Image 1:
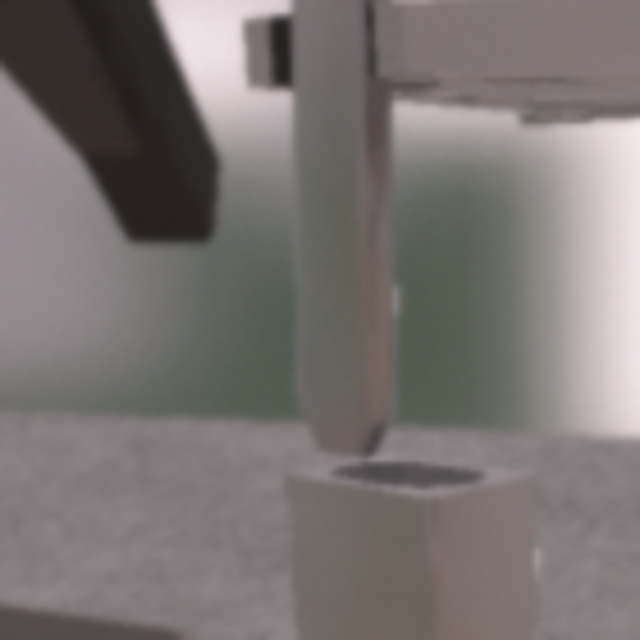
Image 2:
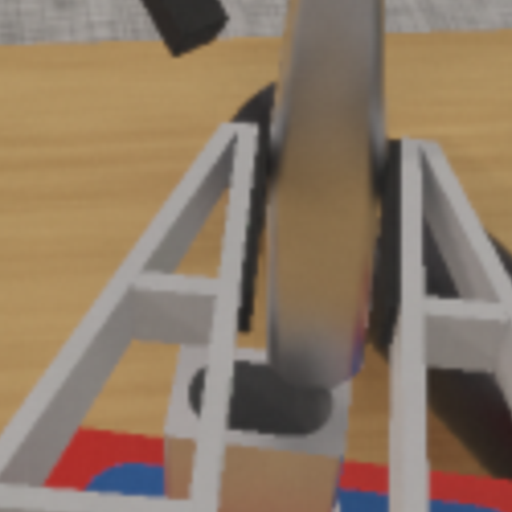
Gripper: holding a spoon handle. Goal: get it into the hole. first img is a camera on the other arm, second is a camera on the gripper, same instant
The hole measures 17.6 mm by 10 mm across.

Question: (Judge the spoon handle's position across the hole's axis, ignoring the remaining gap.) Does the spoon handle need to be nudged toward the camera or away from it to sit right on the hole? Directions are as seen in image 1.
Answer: Toward it
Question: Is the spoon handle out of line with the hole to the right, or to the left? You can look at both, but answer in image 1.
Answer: left
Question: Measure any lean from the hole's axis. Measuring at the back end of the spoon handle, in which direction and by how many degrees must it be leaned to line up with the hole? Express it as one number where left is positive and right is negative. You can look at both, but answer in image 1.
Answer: +2.7°
